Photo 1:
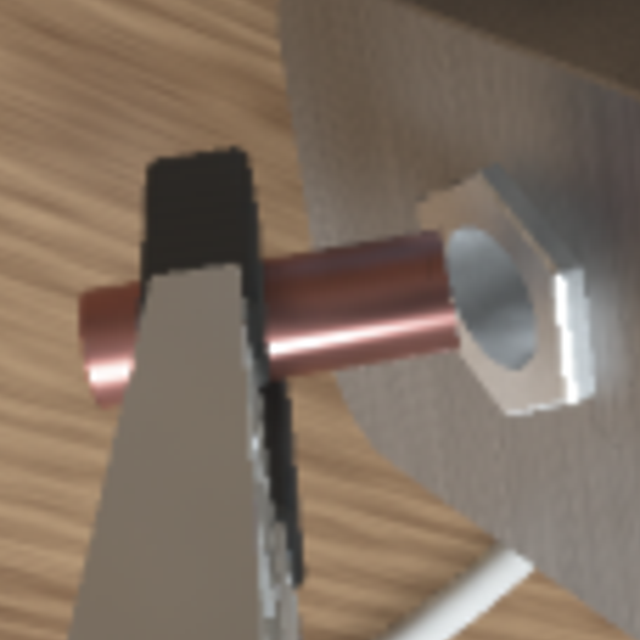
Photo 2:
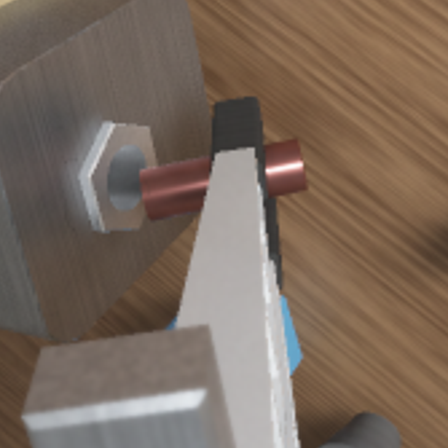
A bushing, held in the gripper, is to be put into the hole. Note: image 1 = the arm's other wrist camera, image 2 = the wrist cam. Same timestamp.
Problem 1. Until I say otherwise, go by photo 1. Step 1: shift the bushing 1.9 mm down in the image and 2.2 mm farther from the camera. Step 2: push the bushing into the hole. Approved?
No. Tilt the bushing's rear end 14° down in the image and 27° closer to the camera, pivoting on its tip. Then make that move, and guide it straight in.
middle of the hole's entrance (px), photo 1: (490, 298)
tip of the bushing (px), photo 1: (450, 289)
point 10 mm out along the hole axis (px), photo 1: (385, 343)
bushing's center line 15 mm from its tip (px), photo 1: (260, 321)
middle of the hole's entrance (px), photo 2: (127, 177)
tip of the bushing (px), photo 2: (146, 195)
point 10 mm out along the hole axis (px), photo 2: (174, 183)
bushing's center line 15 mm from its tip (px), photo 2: (228, 178)
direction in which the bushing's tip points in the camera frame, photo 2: [-0.98, 0.20, 0.02]
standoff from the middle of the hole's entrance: 4.0 mm
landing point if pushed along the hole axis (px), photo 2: (128, 193)
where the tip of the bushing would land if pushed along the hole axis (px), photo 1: (492, 271)

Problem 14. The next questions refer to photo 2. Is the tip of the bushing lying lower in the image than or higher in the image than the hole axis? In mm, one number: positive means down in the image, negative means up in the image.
2.7

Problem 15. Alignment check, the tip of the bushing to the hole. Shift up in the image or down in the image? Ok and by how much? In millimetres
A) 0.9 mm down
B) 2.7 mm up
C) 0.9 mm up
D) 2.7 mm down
B
